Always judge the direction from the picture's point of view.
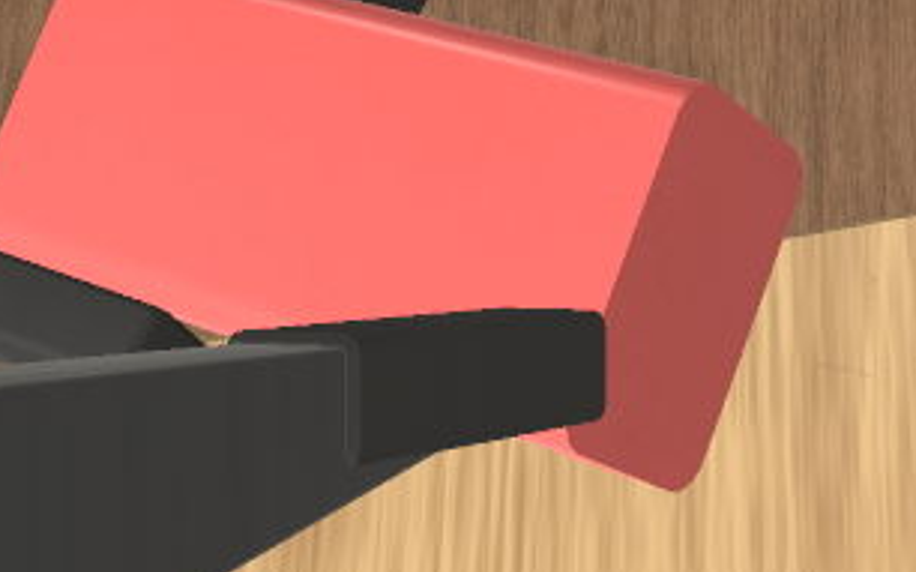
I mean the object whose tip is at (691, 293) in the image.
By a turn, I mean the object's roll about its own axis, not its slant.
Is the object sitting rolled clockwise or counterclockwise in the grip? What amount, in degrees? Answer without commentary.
counterclockwise, 14°
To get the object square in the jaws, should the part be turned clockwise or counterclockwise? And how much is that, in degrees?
clockwise, 14°
